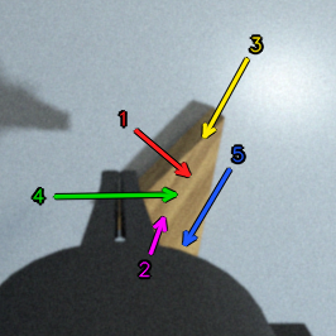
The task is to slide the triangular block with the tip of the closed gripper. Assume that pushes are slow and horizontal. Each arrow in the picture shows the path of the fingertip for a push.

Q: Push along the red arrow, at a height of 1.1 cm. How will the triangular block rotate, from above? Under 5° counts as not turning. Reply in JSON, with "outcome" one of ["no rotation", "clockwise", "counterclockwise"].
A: {"outcome": "clockwise"}
